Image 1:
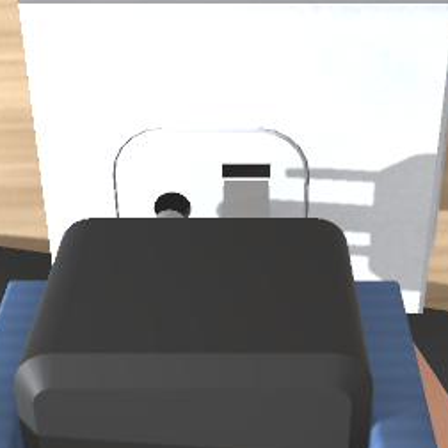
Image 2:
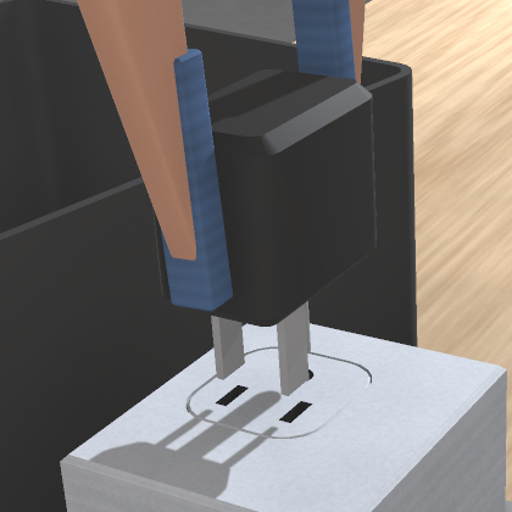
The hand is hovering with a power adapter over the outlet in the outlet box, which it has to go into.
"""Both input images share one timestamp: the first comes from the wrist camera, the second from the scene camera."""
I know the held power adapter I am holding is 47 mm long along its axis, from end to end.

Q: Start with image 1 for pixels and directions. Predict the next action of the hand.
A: It's lined up and straight, so slide it straight in.

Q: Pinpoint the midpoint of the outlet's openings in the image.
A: (211, 208)

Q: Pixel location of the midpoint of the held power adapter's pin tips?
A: (210, 222)

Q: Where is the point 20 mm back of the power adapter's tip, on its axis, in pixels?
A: (205, 303)

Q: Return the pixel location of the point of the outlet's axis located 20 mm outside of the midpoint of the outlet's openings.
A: (206, 284)

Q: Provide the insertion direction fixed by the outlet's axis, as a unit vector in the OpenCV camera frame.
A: [0.00, -0.50, 0.86]

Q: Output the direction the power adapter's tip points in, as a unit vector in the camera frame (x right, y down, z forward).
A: [0.00, -0.50, 0.86]

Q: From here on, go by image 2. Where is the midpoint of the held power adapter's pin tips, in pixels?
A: (279, 367)

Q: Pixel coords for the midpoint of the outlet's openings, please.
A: (279, 390)

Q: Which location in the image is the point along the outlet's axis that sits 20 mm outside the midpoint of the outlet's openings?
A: (272, 283)

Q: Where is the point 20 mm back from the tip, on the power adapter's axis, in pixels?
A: (271, 258)

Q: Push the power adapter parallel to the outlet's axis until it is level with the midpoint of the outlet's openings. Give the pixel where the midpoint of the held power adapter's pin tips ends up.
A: (280, 390)

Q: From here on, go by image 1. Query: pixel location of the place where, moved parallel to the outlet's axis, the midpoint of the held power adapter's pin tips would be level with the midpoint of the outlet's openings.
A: (211, 207)
